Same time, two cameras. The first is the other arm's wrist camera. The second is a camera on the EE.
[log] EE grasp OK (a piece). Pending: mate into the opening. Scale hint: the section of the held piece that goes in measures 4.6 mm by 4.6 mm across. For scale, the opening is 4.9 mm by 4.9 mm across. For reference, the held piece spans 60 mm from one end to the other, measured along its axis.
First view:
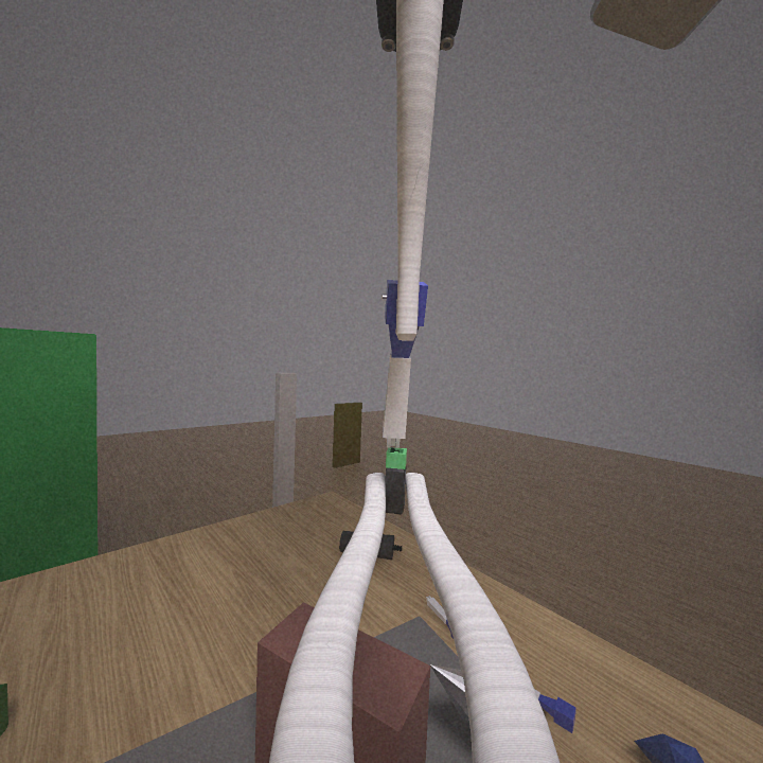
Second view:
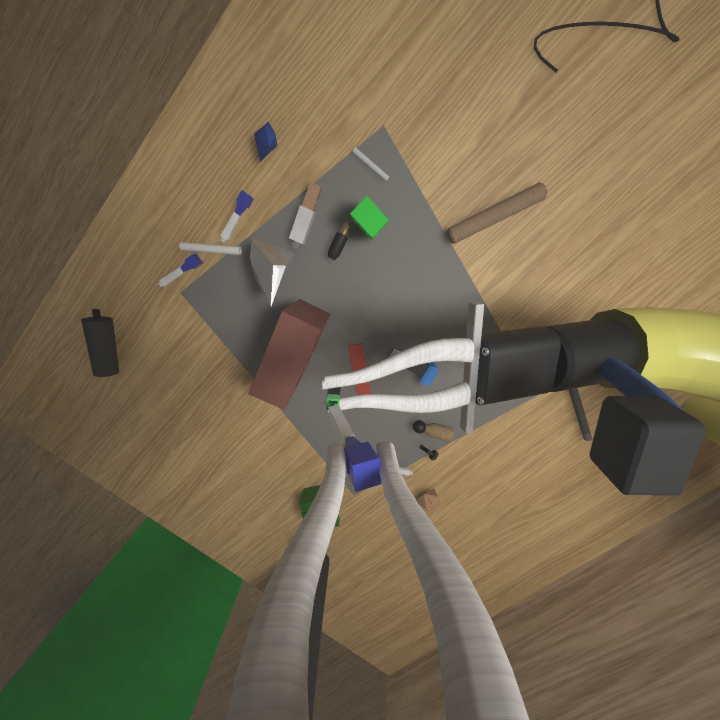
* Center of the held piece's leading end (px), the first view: [392, 444]
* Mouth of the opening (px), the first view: [396, 450]
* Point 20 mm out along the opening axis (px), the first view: [398, 398]
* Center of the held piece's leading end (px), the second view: [332, 409]
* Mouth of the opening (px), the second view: [332, 404]
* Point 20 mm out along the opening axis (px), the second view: [330, 423]
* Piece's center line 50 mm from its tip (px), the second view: [359, 460]
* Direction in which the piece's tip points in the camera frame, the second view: [-0.30, -0.27, 0.91]
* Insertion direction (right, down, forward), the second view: [-0.03, -0.33, 0.94]
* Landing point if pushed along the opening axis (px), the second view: [332, 407]
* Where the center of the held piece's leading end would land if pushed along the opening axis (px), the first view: [392, 450]
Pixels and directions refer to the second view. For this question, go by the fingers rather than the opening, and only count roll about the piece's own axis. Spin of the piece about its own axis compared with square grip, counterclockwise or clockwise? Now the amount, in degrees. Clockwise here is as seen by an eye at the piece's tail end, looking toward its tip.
Can't tell exactly from this view: probably between 9° clockwise and 20° counterclockwise. I'd look again from closer, or from another side.
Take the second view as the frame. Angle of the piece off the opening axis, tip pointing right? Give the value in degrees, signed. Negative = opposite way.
-15
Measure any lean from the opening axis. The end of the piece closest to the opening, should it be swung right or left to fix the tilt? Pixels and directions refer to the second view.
It should be swung right.
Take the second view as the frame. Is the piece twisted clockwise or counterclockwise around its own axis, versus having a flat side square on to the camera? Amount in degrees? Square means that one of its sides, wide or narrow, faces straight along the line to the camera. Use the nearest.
Can't tell exactly from this view: probably between 41° clockwise and 9° clockwise. I'd look again from closer, or from another side.
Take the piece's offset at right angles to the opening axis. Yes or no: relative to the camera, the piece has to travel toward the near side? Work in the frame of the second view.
Yes
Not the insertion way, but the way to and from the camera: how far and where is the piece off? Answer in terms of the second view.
2 mm too far from the camera
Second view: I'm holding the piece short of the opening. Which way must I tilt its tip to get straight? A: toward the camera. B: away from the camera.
A
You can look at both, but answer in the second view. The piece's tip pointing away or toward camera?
away
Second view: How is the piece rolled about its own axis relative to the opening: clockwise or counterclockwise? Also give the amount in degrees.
Hard to tell from this view: somewhere between 5° clockwise and 24° counterclockwise. A closer look or another angle would help.
